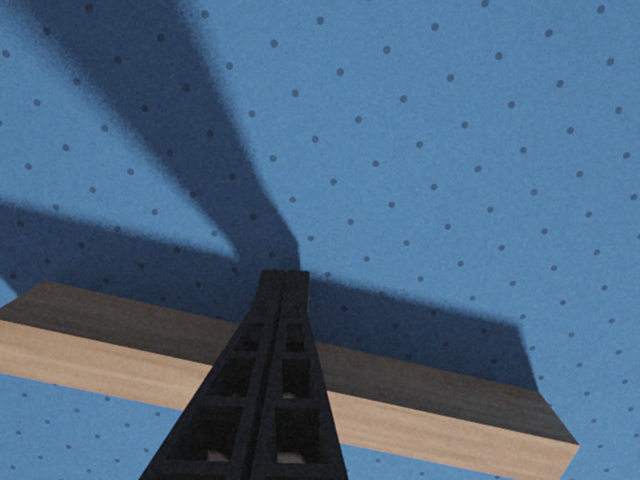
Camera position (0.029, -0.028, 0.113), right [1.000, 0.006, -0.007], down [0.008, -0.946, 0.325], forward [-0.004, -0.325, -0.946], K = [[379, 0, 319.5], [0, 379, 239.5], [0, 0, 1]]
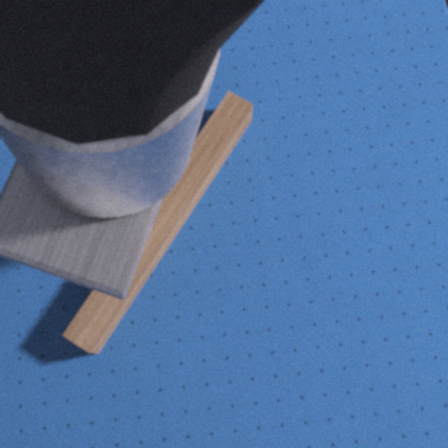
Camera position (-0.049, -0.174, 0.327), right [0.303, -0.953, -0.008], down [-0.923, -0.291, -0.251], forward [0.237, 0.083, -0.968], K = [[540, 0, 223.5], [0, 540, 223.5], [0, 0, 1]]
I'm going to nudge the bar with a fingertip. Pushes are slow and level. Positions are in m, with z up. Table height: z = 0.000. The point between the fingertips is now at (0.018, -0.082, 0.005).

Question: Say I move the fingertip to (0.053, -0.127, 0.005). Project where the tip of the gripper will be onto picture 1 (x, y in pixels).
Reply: (388, 403)

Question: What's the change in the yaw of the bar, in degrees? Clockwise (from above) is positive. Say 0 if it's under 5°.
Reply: 10
